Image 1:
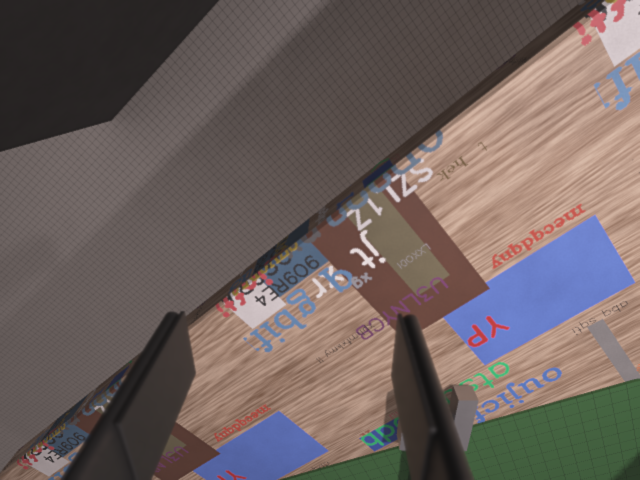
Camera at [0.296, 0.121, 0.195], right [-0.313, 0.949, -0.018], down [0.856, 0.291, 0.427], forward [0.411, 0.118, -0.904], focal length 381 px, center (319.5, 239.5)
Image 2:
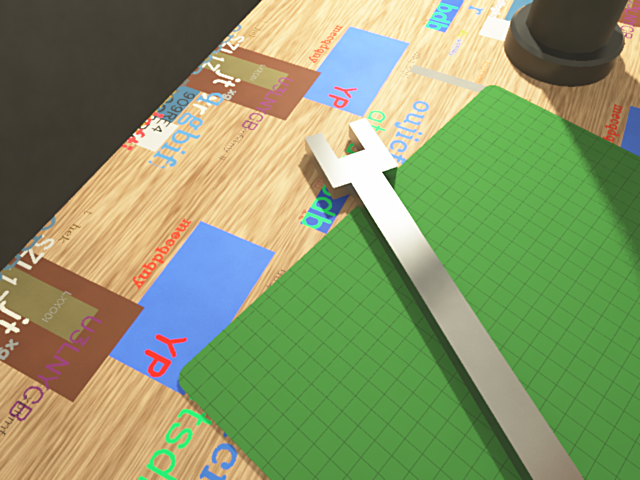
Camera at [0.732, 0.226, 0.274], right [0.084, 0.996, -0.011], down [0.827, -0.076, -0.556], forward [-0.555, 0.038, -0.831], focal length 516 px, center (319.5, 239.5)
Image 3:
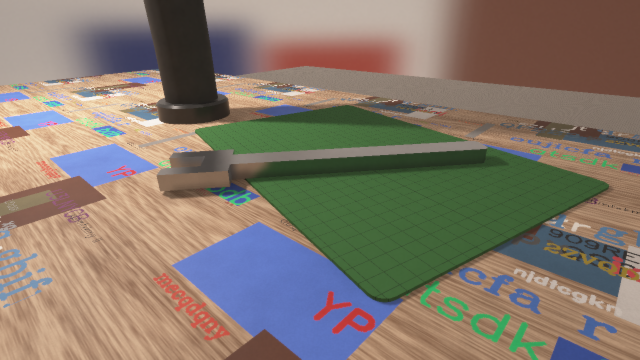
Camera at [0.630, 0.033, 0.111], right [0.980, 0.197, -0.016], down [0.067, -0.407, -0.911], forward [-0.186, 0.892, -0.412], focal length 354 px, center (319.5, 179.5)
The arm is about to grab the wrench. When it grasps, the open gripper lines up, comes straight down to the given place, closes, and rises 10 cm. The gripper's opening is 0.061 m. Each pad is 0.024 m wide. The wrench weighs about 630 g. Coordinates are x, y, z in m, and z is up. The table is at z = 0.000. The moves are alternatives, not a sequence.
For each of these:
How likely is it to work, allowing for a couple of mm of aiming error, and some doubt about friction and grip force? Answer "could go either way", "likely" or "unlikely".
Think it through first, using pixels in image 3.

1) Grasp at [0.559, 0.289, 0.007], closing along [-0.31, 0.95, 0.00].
Open fingertips: [295, 149] and [299, 177]
Their height above the table: 0.007 m
Way in: clear.
The fingers overlap it by 0.006 m from their tips.
Width at the pads: 0.021 m
Once gripped, the pads press on it head-on.
Weight: about 630 g
Center of mass: [317, 161], 0.016 m horizontally from the middle of where it's gripped
The pads can hold that.
Answer: likely

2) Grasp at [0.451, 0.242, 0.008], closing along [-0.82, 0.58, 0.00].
Open fingertips: [127, 164] and [156, 187]
Their height above the table: 0.008 m
Way in: clear.
The fingers overlap it by 0.004 m from their tips.
They only catch its edge, so the first finger pushes it aside.
Answer: unlikely

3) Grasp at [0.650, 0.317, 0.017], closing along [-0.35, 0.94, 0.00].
Open fingertips: [400, 134] and [430, 157]
Their height above the table: 0.017 m
Way in: clear.
Between the pads: nothing. They close 0.004 m short of it.
Answer: unlikely

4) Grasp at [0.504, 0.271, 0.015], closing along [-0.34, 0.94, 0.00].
Open fingertips: [226, 144] and [218, 172]
Their height above the table: 0.015 m
Way in: clear.
Between the pads: nothing. They close 0.002 m short of it.
Answer: unlikely

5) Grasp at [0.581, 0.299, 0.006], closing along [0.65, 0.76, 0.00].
Open fingertips: [296, 169] and [354, 152]
Their height above the table: 0.006 m
Way in: a finger hits the wrench at [287, 157].
Answer: unlikely

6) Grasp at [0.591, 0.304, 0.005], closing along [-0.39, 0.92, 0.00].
Open fingertips: [331, 148] and [349, 174]
Their height above the table: 0.005 m
Way in: clear.
The fingers overlap it by 0.007 m from their tips.
Width at the pads: 0.022 m
Once gripped, the pads press on it head-on.
Weight: about 630 g
Center of mass: [317, 161], 0.019 m horizontally from the middle of where it's gripped
The pads can hold that.
Answer: likely
